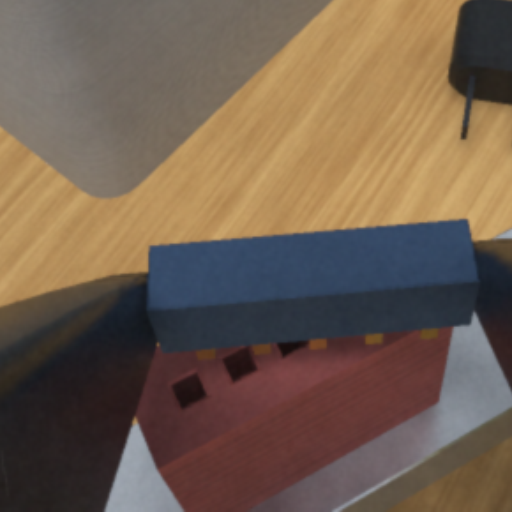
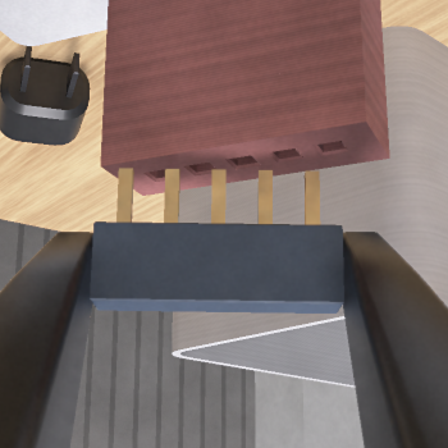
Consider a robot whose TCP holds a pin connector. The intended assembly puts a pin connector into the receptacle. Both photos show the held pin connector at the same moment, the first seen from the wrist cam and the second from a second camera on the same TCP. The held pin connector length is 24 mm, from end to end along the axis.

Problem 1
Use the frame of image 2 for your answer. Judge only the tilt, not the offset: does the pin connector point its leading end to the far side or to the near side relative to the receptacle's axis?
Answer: near side
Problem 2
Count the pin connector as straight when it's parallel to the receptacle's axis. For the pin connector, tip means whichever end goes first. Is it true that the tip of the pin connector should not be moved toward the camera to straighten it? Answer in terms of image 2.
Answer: Yes
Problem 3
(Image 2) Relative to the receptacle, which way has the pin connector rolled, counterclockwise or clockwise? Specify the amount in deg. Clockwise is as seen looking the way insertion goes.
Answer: clockwise, 23°
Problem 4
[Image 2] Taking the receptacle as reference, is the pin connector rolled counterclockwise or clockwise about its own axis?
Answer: clockwise
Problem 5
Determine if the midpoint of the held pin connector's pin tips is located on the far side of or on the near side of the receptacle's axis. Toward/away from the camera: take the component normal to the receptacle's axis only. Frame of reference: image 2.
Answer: near side
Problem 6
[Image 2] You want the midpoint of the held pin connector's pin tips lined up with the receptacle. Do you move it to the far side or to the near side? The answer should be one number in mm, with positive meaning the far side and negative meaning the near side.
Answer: +2.0
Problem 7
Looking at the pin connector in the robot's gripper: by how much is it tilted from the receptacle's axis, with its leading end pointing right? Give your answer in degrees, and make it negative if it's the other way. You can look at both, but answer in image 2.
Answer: +1
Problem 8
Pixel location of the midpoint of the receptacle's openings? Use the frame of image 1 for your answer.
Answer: (288, 337)
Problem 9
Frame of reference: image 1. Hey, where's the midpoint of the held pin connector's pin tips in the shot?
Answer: (318, 341)
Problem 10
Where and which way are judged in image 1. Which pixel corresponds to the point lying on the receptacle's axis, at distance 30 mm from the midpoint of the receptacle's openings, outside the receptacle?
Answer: (273, 245)
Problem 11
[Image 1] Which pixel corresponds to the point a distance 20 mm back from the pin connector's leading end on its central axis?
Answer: (313, 276)
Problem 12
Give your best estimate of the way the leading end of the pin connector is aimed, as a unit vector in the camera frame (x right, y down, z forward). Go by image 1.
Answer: [0.00, 0.62, 0.78]
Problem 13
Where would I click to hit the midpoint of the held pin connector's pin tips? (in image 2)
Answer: (219, 171)
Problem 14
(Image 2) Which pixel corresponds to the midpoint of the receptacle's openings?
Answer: (243, 162)
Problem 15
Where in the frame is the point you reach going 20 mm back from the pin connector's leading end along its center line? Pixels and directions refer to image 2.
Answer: (217, 285)
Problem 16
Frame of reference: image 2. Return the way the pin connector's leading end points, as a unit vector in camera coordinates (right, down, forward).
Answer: [0.01, -0.96, 0.27]
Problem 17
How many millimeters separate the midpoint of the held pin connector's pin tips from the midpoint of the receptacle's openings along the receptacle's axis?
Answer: 2.5 mm
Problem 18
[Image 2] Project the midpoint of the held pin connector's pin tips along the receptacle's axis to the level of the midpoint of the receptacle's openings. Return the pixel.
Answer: (219, 158)
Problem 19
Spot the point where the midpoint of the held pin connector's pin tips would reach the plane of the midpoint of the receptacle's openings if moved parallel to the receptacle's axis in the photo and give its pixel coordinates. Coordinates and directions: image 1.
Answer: (318, 347)
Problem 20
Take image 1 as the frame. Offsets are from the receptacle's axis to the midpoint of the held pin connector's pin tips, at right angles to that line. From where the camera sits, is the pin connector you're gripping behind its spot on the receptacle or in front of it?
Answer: In front
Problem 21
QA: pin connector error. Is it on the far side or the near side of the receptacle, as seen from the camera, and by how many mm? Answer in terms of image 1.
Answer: Near side, 2.2 mm
